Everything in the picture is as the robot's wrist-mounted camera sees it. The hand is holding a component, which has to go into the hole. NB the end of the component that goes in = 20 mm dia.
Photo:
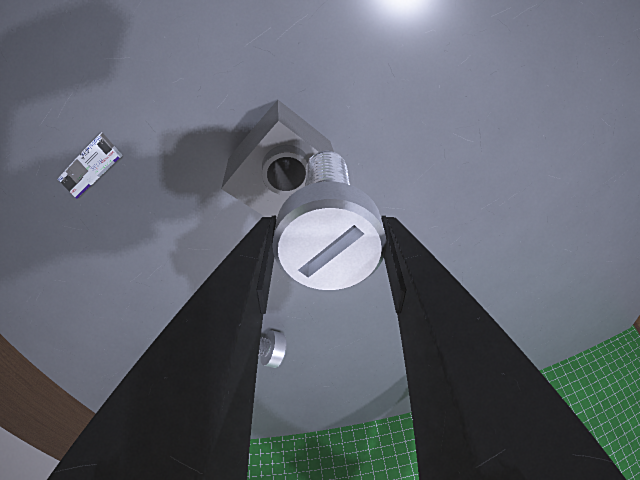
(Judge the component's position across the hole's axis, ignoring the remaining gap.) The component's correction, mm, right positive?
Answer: -20.9 mm
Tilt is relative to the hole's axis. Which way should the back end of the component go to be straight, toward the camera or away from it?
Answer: Away from the camera, by 4°.
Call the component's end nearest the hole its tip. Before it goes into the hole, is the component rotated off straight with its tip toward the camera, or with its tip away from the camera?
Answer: It's rotated with its tip away from the camera.
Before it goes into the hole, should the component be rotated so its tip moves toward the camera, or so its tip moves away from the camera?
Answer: It should be rotated so its tip moves toward the camera.
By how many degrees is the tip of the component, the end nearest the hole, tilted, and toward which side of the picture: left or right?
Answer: 6° to the right
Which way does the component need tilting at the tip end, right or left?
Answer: Left
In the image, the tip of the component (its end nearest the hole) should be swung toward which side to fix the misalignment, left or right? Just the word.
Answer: left
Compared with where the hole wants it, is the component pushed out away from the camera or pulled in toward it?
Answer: Pulled in
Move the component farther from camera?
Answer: Yes
